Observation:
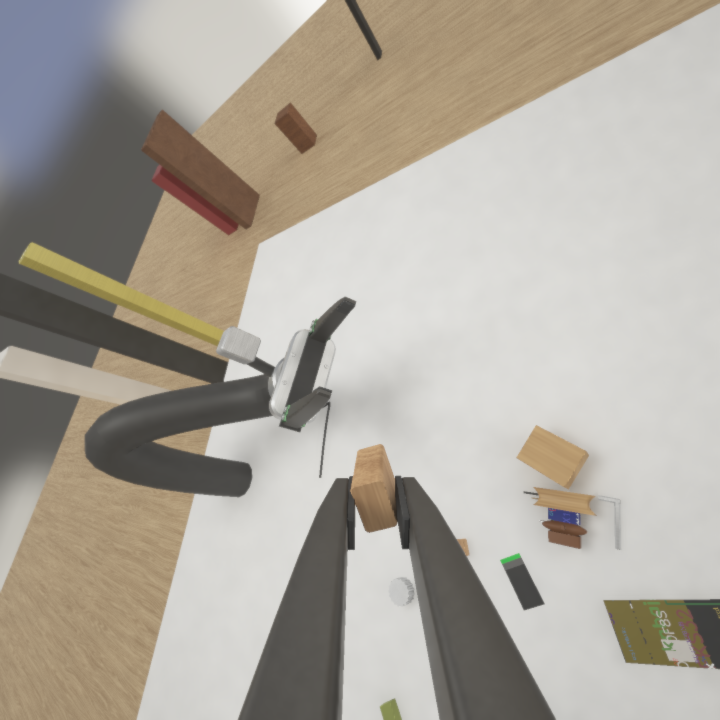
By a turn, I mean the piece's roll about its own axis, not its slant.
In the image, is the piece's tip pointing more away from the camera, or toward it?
Away

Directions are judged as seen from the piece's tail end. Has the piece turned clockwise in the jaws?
No

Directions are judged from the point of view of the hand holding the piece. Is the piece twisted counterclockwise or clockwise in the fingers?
Counterclockwise

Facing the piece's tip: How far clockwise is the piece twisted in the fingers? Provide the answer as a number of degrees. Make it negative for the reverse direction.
18

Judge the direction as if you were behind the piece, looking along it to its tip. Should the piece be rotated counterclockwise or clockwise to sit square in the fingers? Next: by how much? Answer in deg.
Clockwise, 18°
